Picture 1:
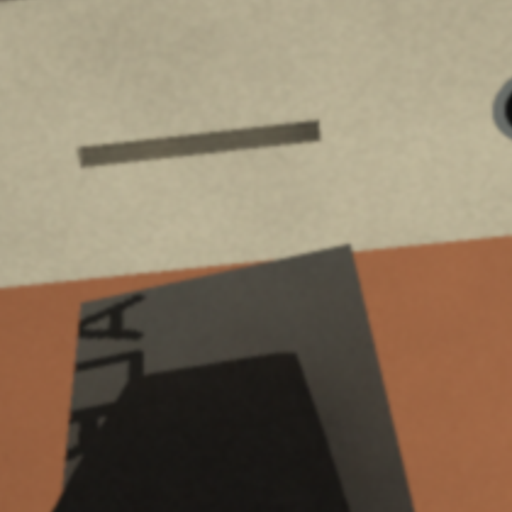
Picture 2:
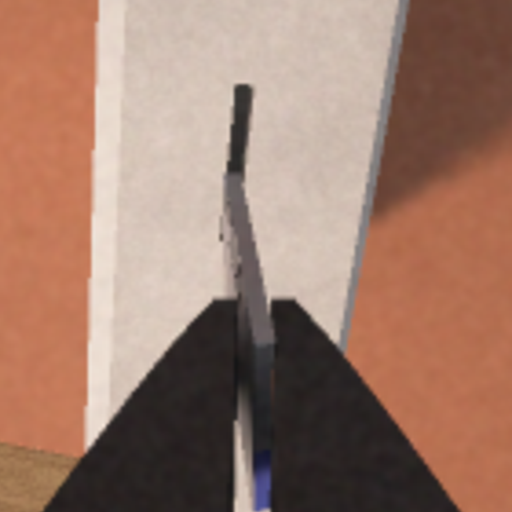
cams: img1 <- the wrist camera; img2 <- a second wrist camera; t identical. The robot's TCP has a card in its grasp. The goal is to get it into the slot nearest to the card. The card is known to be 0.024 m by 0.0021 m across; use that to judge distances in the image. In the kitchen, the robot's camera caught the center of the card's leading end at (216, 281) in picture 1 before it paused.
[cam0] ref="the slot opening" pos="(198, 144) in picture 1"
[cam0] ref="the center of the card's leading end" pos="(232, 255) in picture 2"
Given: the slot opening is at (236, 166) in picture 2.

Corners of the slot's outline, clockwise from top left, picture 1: (75, 147), (318, 119), (321, 141), (81, 168)
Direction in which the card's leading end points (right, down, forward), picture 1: [-0.04, -0.53, 0.85]
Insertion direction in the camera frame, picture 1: [0.00, -0.64, 0.77]
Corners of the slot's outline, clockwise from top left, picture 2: (235, 83), (254, 85), (237, 242), (219, 241)
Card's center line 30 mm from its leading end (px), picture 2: (260, 419)
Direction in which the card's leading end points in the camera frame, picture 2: [-0.12, -0.60, 0.79]
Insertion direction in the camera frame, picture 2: [0.00, -0.54, 0.84]
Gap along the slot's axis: 21 mm
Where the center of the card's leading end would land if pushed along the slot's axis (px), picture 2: (235, 179)
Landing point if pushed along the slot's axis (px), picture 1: (217, 141)
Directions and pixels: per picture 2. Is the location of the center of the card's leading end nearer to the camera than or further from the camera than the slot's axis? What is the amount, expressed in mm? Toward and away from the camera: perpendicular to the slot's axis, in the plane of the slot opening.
Further, 2 mm
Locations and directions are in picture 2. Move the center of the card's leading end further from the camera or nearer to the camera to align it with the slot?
Nearer
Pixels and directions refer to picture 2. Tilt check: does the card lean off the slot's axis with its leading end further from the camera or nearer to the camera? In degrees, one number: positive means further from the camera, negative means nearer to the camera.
-4
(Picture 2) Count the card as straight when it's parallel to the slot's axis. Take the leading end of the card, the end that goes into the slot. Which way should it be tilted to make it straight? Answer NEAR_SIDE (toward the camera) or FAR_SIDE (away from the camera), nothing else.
FAR_SIDE
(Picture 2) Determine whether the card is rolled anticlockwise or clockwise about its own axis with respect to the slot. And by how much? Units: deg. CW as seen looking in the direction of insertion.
Anticlockwise, 5°
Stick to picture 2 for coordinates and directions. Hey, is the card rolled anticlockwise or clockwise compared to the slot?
Anticlockwise
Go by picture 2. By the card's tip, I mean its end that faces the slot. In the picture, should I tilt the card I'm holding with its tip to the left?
No
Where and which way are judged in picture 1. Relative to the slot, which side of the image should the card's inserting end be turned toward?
Right
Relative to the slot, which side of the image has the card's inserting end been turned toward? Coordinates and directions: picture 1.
Left
